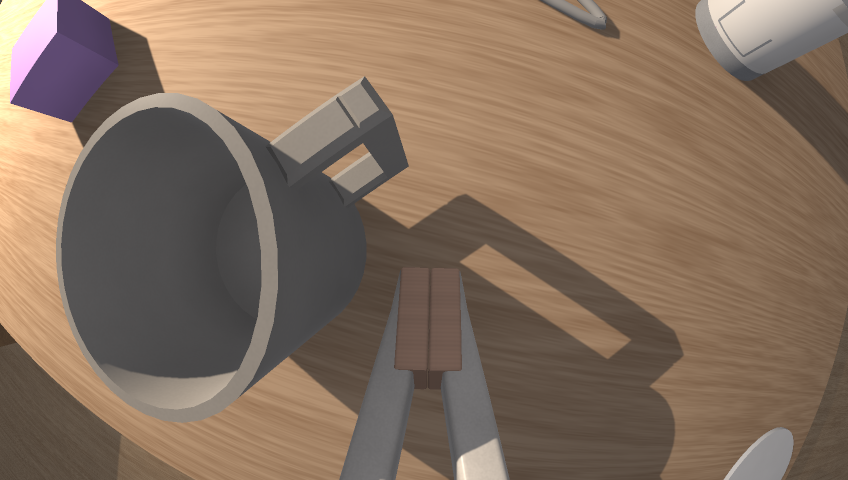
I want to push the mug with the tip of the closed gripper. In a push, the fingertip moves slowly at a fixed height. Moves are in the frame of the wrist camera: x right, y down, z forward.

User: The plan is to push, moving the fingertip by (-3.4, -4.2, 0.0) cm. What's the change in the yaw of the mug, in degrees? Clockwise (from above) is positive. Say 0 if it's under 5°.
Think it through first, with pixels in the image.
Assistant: The push goes from (430, 284) to (341, 173).
In the image, it goes mostly up.
The center of mass is at (253, 242). Projected to the push's height, it's at (274, 242).
The push's line passes right of the center of mass.
Pushing up, right of the center of mass, turns it counterclockwise.
Answer: -18
